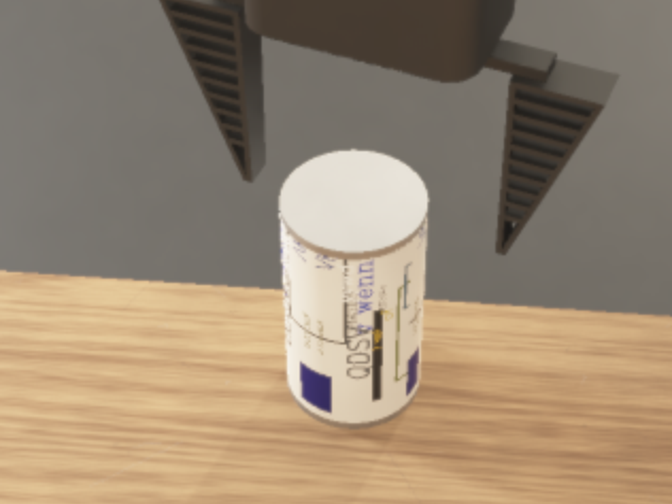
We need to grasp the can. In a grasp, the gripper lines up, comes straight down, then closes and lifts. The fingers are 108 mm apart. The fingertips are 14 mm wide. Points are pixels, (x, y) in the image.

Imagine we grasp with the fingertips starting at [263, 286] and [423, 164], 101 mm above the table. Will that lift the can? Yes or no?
Yes
